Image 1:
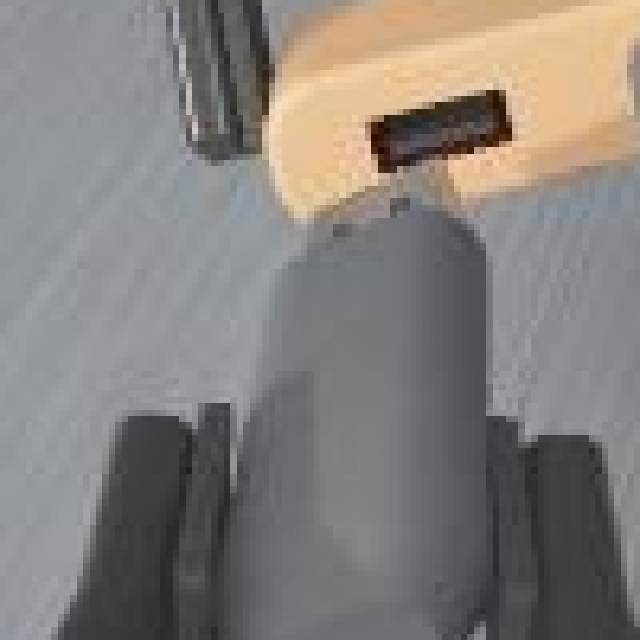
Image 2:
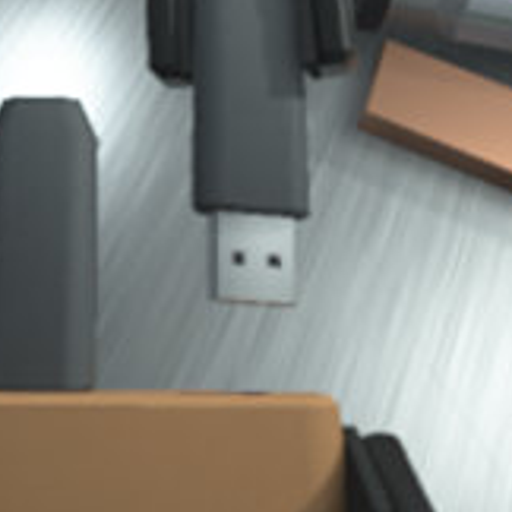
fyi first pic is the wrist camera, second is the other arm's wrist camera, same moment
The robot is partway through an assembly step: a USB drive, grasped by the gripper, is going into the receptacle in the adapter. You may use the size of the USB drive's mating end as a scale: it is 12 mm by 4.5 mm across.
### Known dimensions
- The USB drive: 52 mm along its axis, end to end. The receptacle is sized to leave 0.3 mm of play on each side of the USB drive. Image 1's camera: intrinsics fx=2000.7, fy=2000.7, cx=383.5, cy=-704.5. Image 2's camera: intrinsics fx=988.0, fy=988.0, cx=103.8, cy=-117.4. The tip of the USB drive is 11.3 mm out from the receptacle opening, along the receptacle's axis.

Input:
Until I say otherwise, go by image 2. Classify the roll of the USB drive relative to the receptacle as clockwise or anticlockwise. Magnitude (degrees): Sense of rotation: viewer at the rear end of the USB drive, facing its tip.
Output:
11° anticlockwise

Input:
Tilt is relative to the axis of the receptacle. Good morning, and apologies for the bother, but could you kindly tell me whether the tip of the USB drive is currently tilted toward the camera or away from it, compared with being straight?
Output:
Toward

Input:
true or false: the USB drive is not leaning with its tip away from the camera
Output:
true

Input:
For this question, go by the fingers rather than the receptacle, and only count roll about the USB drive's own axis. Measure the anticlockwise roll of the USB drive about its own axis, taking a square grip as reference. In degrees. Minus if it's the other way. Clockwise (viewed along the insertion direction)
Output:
29

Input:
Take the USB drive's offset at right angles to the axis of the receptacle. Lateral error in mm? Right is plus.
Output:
4.7 mm

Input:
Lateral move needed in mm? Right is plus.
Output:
-4.7 mm

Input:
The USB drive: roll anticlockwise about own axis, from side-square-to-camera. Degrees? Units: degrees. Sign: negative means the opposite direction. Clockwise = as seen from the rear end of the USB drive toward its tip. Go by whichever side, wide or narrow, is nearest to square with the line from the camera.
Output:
18

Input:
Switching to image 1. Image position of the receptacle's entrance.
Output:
[440, 131]

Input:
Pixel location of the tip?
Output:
[387, 205]

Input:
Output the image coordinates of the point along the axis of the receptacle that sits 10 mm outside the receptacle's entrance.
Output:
[442, 184]

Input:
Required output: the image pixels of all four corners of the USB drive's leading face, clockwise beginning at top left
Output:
[310, 210], [440, 152], [464, 200], [334, 258]

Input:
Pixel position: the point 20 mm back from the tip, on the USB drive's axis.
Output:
[373, 347]

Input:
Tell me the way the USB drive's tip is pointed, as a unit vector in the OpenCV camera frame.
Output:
[0.05, -0.07, 1.00]

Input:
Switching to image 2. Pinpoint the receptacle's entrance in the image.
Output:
[221, 393]

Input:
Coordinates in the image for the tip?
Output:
[251, 303]

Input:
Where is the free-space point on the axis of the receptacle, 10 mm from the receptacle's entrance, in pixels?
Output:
[218, 313]

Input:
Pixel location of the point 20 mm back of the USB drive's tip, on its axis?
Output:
[250, 160]

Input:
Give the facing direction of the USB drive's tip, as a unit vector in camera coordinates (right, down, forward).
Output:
[-0.05, 0.89, -0.44]

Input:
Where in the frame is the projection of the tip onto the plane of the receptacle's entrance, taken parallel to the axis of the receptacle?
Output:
[256, 393]

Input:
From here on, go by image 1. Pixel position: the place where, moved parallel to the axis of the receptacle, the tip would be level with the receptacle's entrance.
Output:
[388, 144]
